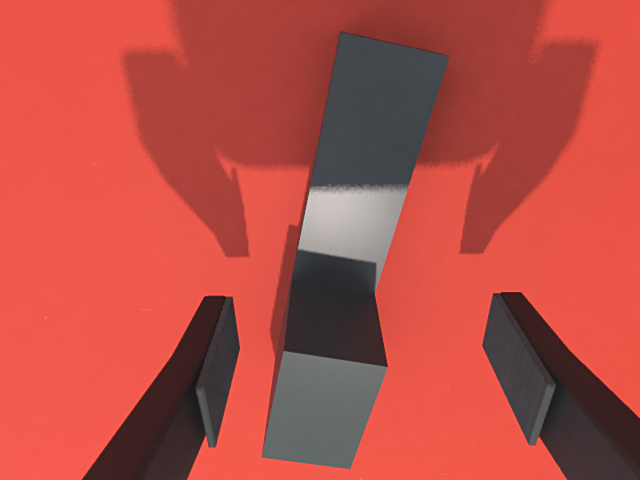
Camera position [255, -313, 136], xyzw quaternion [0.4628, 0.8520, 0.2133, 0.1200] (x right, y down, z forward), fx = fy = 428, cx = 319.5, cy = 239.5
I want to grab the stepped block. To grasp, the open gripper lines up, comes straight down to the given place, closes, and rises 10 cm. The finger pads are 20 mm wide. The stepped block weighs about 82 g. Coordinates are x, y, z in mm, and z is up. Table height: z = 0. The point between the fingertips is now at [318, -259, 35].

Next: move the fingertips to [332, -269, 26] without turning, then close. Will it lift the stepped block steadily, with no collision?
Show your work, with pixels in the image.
Open fingertips: [194, 318] and [424, 315]
Their height above the table: 26 mm
Way in: clear.
The fingers overlap it by 20 mm from their tips.
Width at the pads: 31 mm
Once gripped, the pads press on it about 5° from head-on.
Weight: about 82 g
Center of mass: [330, 315], 4 mm horizontally from the middle of where it's gripped
The pads can hold that.
Answer: Yes.

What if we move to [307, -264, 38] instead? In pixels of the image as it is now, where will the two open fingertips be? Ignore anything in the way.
[235, 295] and [505, 292]

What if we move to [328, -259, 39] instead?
[220, 351] and [469, 348]

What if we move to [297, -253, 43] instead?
[288, 299] and [570, 295]

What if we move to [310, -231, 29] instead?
[328, 331] and [563, 329]

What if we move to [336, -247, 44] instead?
[237, 396] and [483, 394]

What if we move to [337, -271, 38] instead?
[169, 353] and [415, 350]
